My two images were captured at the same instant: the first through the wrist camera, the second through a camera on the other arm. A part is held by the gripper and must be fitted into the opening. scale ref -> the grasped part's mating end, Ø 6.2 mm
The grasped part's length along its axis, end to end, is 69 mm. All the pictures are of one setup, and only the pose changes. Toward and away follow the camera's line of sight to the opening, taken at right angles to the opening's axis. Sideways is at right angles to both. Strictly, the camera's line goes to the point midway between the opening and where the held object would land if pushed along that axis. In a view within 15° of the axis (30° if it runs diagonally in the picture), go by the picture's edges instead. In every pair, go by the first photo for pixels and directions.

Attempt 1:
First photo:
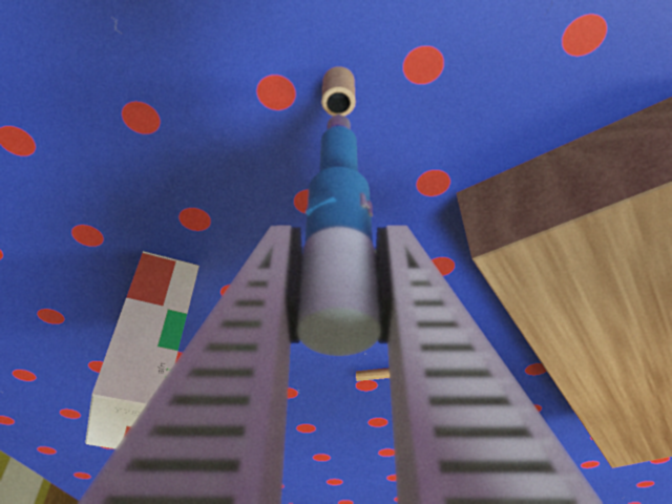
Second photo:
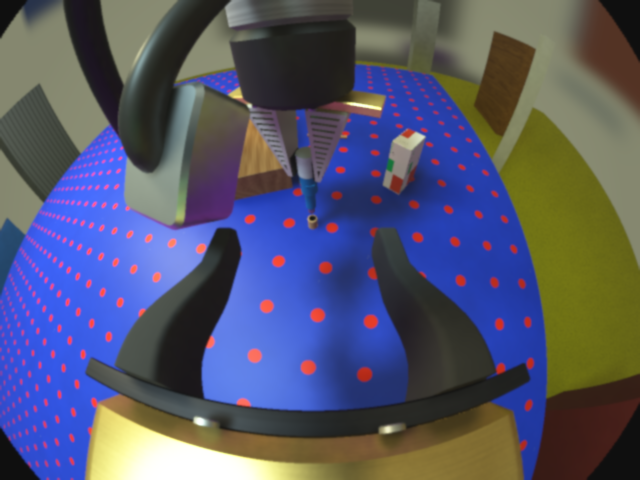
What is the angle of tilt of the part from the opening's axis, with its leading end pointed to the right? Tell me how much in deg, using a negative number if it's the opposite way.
0
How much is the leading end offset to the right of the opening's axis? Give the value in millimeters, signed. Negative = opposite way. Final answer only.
0
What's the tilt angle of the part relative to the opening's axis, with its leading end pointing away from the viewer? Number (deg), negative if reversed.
0
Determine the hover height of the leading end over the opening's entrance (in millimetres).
10 mm

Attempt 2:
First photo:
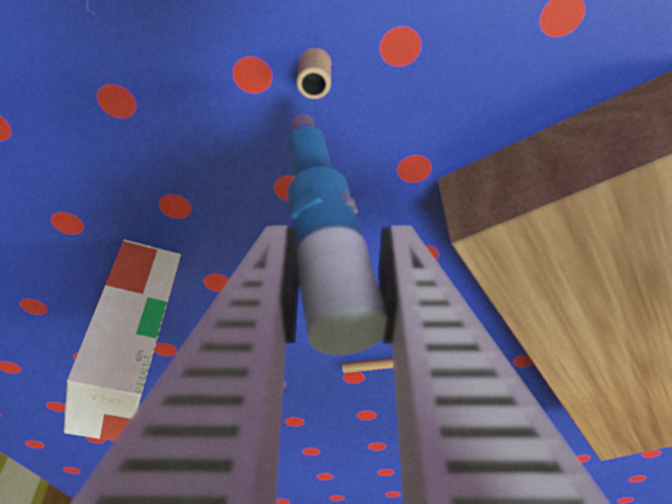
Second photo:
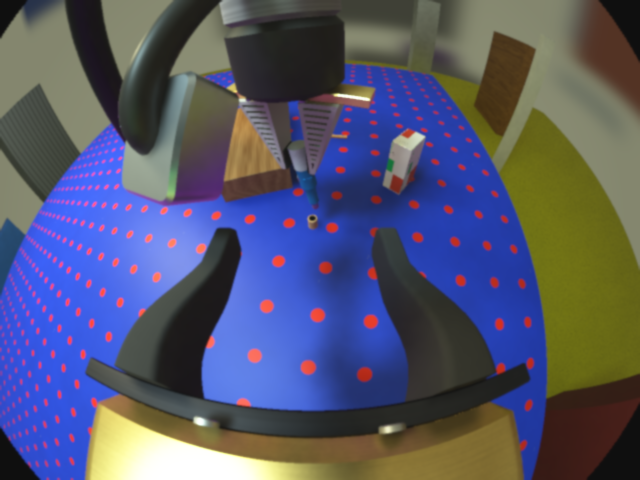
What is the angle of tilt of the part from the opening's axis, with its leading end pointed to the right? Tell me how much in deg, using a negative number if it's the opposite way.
-10
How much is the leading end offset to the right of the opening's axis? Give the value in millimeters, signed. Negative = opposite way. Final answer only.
-2
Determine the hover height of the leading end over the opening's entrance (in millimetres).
13 mm

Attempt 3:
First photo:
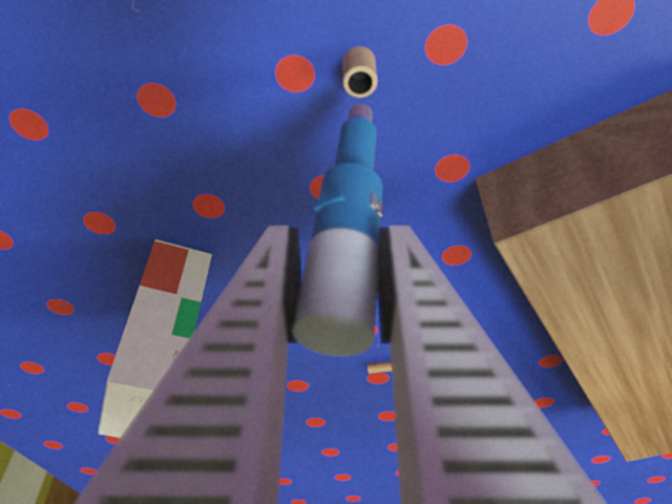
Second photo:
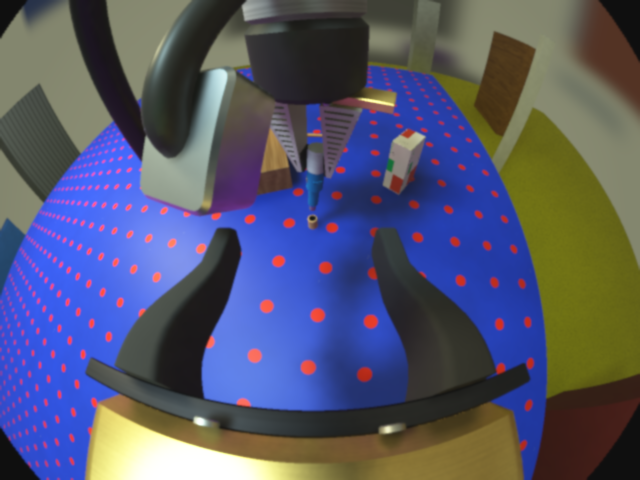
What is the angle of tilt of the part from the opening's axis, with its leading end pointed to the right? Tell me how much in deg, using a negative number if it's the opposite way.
6
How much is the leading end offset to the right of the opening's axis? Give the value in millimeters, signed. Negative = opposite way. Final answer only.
0
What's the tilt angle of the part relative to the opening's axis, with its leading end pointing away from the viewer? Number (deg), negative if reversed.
-4
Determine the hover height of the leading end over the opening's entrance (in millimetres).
12 mm

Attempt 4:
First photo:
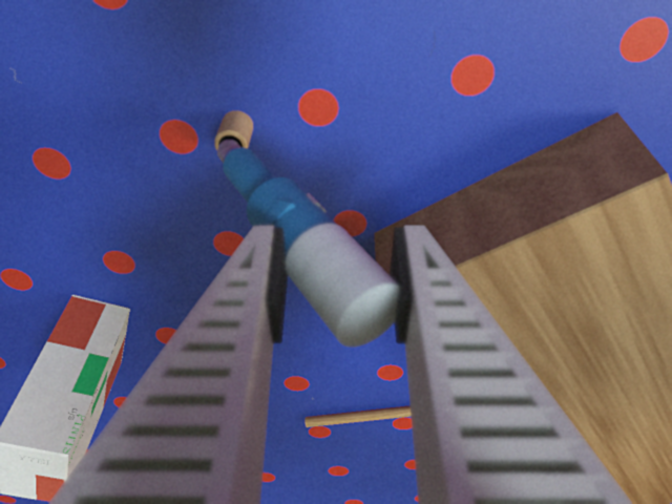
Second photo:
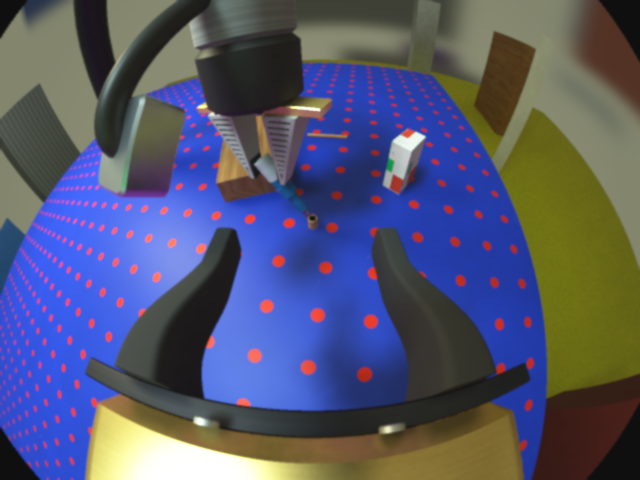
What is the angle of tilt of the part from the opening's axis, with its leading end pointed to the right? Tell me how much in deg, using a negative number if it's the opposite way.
-29
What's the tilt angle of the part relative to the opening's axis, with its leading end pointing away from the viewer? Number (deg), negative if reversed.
14
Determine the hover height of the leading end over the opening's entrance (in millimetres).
10 mm

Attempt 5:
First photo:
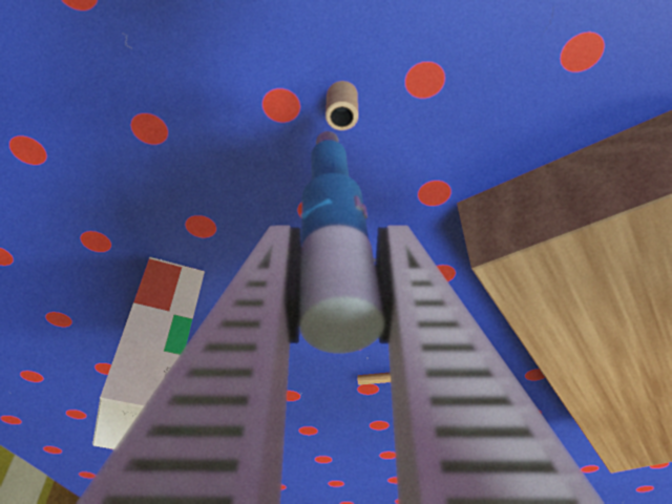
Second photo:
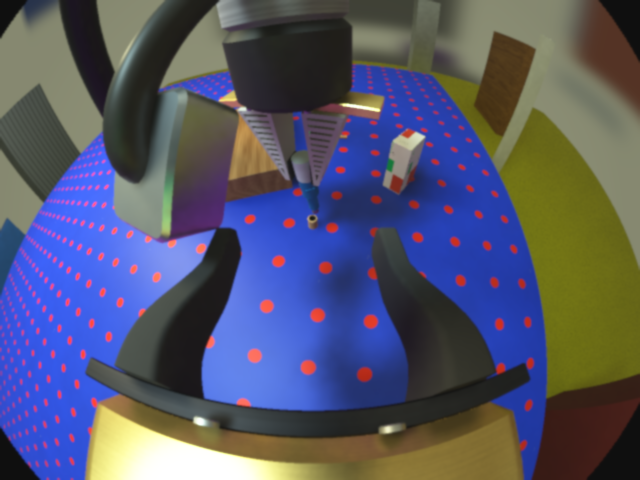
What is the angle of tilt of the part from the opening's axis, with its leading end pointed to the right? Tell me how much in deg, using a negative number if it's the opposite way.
-3
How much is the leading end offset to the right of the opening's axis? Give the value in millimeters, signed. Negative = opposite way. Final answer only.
-4
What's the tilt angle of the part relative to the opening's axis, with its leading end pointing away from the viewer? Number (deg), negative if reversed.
6
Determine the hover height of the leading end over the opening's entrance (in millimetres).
11 mm

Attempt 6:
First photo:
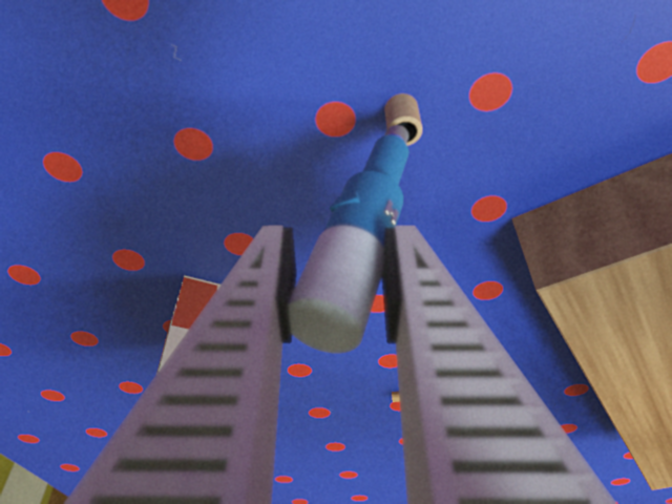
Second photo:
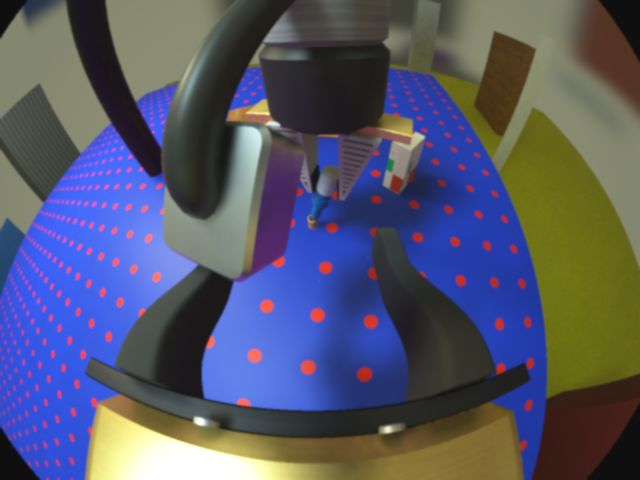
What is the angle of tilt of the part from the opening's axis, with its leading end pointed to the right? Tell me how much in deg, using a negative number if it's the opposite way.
15
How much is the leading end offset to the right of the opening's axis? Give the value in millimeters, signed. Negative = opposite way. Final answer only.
-2
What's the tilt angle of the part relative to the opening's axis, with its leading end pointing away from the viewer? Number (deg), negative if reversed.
6
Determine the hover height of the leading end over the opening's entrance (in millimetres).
2 mm
